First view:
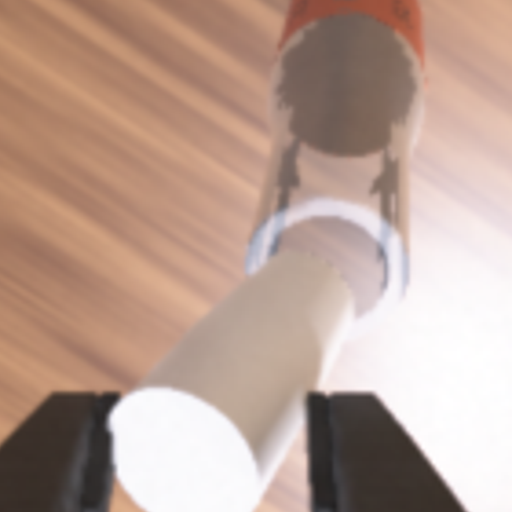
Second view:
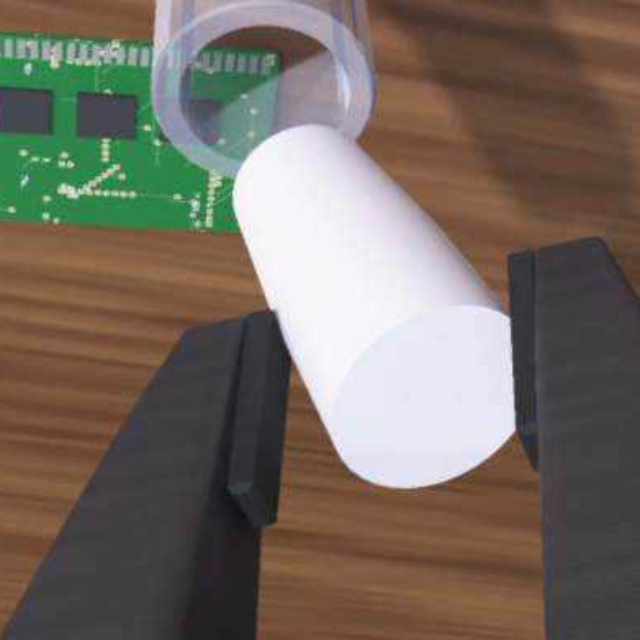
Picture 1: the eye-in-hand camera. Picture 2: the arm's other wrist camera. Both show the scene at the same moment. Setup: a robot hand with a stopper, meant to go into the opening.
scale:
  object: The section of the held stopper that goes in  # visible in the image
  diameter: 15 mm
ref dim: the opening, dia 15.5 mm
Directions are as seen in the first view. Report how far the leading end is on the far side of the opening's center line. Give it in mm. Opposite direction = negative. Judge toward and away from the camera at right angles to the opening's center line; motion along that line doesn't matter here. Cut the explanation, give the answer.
-2.5
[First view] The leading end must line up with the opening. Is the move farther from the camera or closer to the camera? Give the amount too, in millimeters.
Farther, 2.5 mm
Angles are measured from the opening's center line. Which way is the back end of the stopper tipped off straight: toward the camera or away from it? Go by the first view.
The back end is tipped away from the camera.
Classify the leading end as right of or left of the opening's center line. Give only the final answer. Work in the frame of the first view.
Left
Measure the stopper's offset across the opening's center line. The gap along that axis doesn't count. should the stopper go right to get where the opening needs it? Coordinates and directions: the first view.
yes
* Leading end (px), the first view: [303, 298]
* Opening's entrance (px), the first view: [326, 271]
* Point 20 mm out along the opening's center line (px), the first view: [316, 362]
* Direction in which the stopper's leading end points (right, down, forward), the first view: [0.40, -0.34, 0.85]
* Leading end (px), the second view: [301, 187]
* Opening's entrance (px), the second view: [264, 96]
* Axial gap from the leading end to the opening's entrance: 11.3 mm
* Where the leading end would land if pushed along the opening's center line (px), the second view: [297, 111]
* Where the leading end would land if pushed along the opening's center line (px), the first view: [310, 251]
